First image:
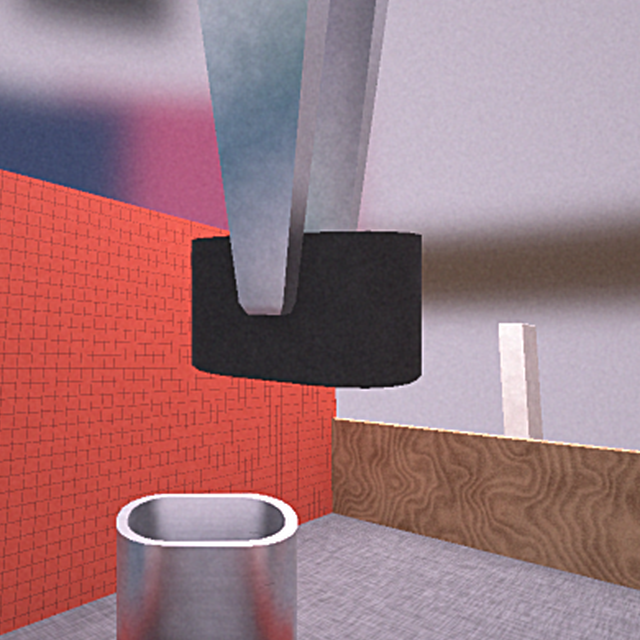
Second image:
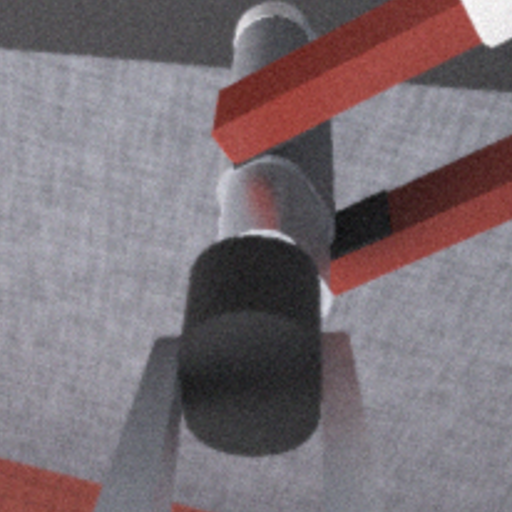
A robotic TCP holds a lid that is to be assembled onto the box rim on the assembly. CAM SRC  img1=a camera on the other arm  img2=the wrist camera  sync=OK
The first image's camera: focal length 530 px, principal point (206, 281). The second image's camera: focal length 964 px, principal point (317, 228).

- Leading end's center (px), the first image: (300, 368)
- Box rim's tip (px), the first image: (206, 516)
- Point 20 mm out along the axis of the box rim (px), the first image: (206, 380)
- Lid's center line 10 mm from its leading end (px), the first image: (300, 295)
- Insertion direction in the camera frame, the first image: [0.00, 1.00, 0.01]
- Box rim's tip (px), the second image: (274, 282)
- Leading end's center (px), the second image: (256, 308)
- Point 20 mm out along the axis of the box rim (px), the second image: (271, 357)
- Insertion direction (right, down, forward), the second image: [-0.01, -0.60, 0.80]
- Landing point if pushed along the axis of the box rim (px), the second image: (261, 225)
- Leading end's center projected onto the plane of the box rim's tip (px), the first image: (300, 533)
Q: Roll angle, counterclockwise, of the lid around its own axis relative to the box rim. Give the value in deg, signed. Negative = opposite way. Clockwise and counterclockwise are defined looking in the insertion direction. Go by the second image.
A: -31
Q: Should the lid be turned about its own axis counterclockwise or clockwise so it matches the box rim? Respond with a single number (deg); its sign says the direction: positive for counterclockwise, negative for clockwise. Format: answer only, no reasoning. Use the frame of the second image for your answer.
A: +31
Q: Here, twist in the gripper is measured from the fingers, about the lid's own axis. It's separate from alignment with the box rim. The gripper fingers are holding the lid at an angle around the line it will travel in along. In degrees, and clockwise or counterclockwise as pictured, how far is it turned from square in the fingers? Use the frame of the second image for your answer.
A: 2 degrees, clockwise
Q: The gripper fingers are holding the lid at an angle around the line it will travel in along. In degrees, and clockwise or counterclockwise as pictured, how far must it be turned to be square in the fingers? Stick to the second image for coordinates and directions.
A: 2 degrees, counterclockwise
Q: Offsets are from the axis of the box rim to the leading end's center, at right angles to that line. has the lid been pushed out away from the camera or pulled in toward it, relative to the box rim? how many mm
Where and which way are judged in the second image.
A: pulled in toward the camera, 13.4 mm
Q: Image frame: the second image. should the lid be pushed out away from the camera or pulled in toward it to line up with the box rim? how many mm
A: pushed out away from the camera, 13.4 mm
